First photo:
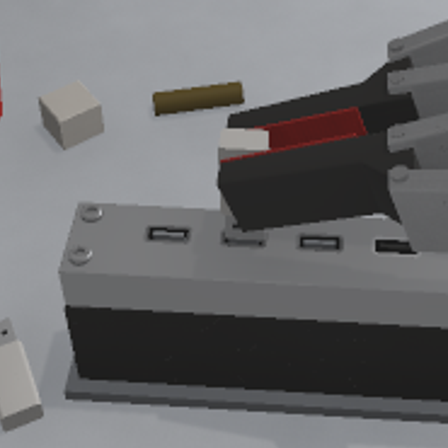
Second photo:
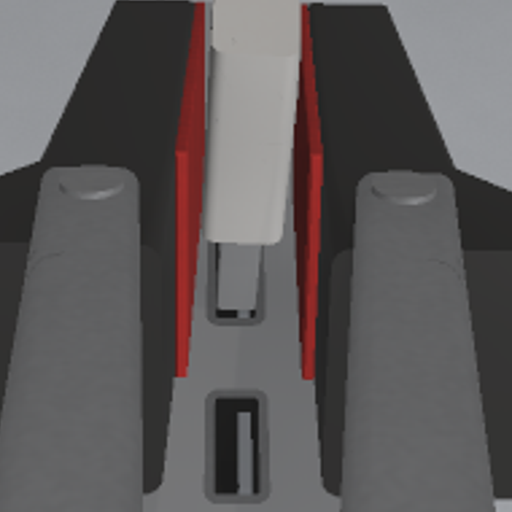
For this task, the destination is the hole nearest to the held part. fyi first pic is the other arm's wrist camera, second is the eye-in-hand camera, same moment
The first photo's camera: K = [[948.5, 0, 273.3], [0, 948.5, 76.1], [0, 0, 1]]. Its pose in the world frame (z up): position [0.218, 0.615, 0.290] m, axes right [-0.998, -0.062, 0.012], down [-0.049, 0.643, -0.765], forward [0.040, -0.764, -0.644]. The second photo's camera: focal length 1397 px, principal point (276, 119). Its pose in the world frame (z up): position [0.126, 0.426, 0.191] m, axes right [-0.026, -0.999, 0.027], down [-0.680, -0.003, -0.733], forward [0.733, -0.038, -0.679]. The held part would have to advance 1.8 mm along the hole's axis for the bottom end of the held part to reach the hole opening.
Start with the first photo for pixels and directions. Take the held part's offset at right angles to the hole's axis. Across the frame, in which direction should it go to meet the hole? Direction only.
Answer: left
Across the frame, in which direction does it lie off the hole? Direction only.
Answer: right
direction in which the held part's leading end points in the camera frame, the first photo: [0.00, 0.79, 0.61]
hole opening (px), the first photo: (243, 238)
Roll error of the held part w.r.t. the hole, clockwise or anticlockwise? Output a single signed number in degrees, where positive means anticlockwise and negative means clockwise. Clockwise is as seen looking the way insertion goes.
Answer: -1
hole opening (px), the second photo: (235, 278)
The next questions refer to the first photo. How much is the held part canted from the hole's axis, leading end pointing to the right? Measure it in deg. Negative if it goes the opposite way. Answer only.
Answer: 0
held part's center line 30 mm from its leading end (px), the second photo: (251, 79)
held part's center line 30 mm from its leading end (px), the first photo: (244, 162)
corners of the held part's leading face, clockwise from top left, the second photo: (218, 234), (255, 236), (254, 312), (215, 310)
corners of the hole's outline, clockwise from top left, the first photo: (224, 231), (264, 233), (263, 245), (223, 243)
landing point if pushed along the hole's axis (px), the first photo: (245, 238)
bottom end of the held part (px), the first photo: (245, 234)
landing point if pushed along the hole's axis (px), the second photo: (236, 282)
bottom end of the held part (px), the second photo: (236, 272)
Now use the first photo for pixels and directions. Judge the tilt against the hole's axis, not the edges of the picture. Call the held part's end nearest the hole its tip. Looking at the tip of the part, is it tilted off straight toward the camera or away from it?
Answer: Toward
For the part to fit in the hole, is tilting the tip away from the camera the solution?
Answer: Yes
